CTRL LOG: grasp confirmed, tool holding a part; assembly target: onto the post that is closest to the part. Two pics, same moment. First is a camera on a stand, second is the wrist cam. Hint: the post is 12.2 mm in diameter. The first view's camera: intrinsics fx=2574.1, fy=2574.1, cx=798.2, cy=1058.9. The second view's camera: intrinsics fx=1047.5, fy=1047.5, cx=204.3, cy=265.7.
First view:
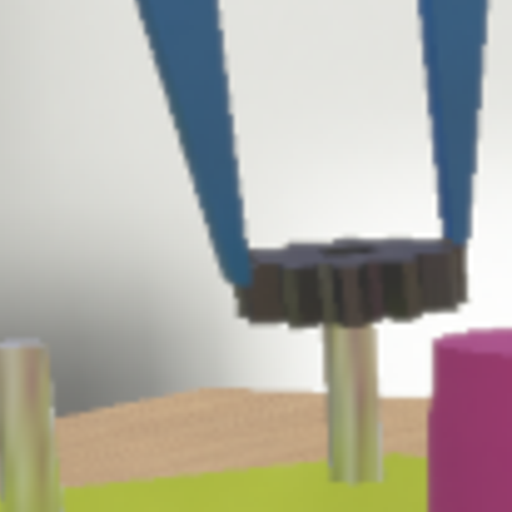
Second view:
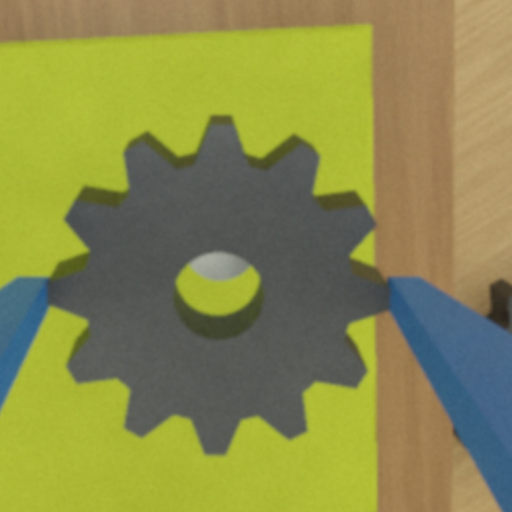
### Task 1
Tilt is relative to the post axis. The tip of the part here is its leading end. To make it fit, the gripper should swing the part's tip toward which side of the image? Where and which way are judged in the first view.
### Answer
Left

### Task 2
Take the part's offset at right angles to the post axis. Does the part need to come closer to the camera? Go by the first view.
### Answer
No.

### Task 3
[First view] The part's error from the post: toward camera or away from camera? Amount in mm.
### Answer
Toward camera, 4 mm.

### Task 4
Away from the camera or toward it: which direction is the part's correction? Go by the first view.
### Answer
Away from the camera.

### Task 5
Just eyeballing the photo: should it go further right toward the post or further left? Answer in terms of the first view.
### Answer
It should go further left.

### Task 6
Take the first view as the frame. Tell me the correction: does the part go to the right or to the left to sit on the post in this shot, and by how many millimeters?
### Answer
To the left, 2 millimeters

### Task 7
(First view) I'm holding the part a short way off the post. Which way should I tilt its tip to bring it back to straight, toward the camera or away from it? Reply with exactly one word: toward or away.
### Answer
toward

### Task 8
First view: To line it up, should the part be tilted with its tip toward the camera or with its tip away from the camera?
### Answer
Tilt it 3.7° with its tip toward the camera.
